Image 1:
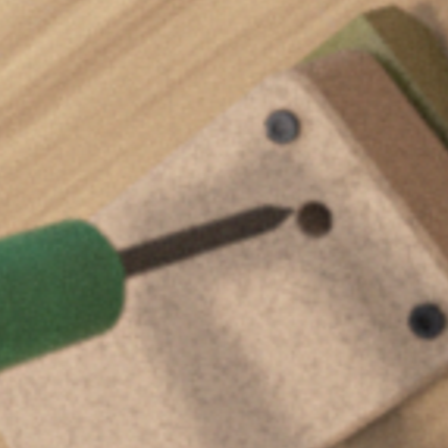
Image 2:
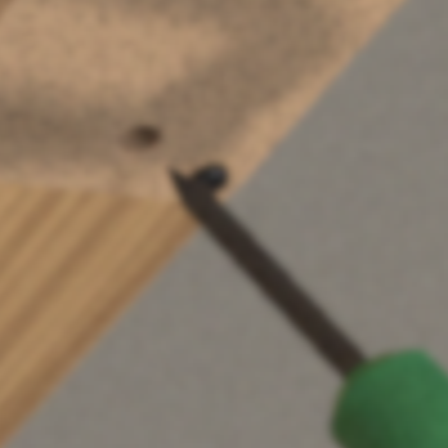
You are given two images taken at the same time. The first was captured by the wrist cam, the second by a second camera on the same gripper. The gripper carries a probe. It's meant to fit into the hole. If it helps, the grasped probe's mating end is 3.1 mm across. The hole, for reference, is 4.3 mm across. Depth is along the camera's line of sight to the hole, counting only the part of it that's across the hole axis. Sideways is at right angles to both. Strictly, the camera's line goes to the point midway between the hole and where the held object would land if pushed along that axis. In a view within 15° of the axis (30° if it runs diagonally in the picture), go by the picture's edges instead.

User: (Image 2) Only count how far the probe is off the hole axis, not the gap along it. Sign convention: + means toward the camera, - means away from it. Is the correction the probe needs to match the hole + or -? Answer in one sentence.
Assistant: The correction is +.
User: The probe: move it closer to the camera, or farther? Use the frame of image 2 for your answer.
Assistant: Closer
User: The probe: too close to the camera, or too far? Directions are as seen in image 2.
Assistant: Too far
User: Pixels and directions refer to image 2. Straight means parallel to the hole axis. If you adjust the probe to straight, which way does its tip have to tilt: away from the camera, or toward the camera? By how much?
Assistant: Toward the camera, 5 degrees
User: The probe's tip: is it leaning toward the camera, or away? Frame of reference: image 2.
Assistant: away
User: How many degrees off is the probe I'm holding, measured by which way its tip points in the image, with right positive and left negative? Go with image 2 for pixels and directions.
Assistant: -16°
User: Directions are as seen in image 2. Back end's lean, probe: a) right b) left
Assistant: a
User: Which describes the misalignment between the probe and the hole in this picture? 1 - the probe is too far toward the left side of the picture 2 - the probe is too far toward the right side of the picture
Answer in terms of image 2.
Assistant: 2
